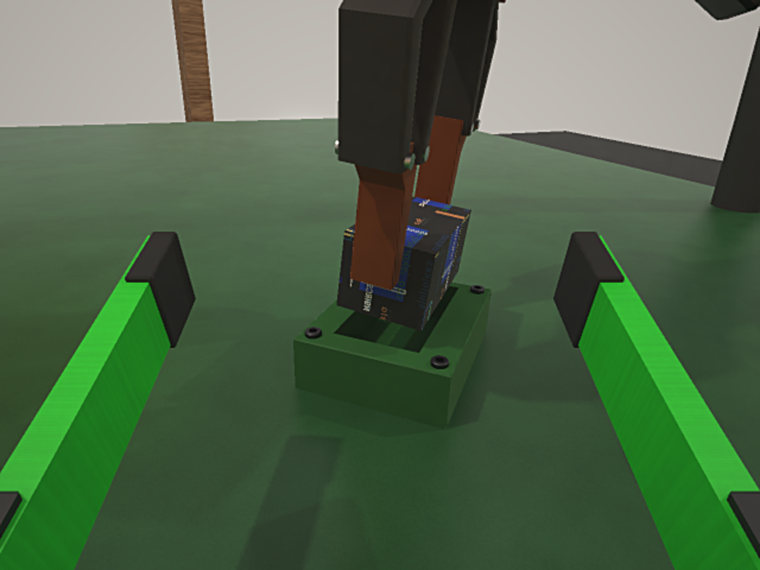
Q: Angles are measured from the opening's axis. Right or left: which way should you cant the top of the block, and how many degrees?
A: Left, 6 degrees
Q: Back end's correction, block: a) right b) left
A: b
